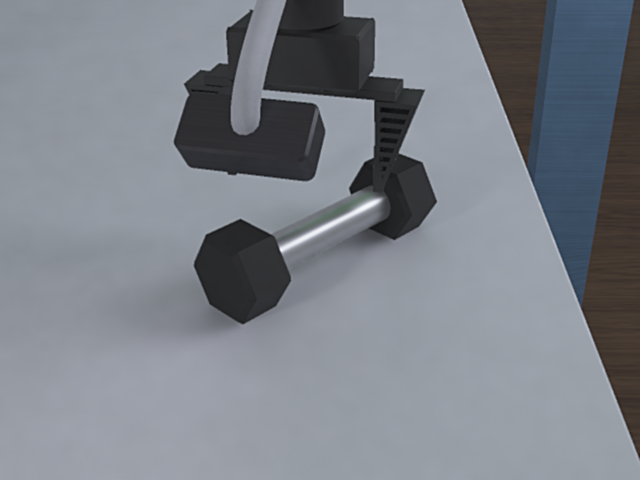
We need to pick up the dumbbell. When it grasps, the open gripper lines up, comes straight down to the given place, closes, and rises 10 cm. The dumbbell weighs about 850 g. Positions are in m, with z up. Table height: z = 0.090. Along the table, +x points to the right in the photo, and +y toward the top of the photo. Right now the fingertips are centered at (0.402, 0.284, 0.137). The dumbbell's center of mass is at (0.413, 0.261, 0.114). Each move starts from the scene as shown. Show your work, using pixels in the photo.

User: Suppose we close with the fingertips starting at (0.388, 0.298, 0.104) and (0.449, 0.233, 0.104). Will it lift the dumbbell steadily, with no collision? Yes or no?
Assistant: Open fingertips: (285, 215) and (383, 266)
Their height above the table: 0.014 m
Way in: clear.
The fingers overlap it by 0.022 m from their tips.
Width at the pads: 0.023 m
Once gripped, the pads press on it head-on.
Weight: about 850 g
Center of mass: (322, 230), 0.008 m horizontally from the middle of where it's gripped
The pads can hold that.
Answer: Yes

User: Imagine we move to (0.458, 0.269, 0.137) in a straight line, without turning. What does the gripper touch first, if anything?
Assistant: Path of the gripper's tip: (305, 180) to (396, 190)
Height above the table: 0.047 m to 0.047 m
Nothing is in the way.
Answer: Nothing
